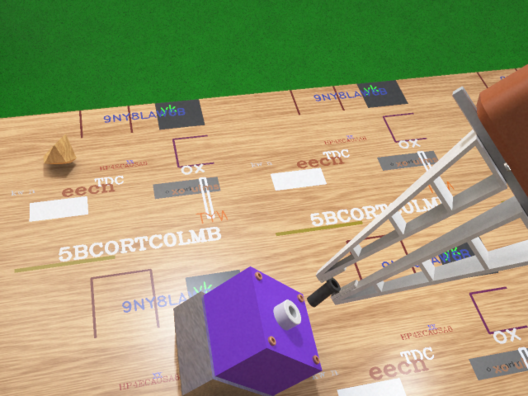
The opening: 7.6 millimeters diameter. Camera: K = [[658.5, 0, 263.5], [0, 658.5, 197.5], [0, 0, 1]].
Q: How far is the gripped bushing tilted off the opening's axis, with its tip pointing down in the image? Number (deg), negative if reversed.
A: 7.8

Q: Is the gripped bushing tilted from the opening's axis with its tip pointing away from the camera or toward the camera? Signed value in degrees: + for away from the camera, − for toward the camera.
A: 2.1

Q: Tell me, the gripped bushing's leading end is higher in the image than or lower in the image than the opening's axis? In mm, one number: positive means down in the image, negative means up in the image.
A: 0.4
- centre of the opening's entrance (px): [293, 311]
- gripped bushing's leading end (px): [311, 302]
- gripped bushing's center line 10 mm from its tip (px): [323, 292]
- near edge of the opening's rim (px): [290, 313]
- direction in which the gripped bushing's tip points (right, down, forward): [-0.67, 0.62, 0.40]
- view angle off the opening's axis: 63.5°
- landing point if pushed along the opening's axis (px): [292, 312]
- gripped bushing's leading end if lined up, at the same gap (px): [311, 301]
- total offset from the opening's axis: 1.4 mm
